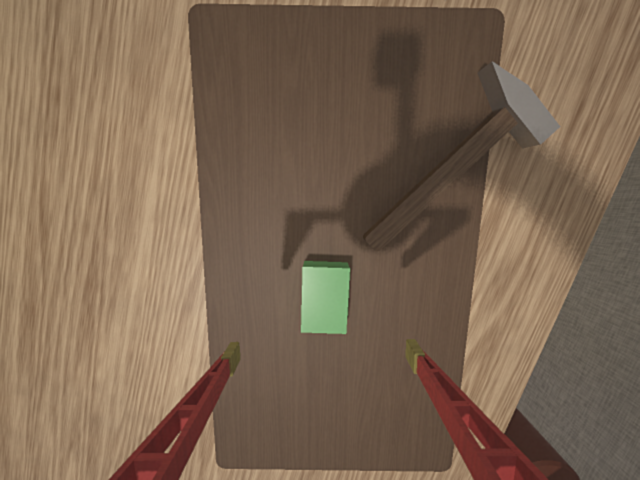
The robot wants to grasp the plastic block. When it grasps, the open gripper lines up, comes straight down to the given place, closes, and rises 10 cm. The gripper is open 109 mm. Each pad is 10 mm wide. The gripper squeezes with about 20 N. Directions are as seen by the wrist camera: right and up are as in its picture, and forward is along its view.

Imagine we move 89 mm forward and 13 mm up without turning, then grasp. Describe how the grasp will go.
It's held firmly, and lifts cleanly.

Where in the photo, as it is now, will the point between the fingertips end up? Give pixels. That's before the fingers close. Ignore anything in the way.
(321, 299)

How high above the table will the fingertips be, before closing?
10 mm
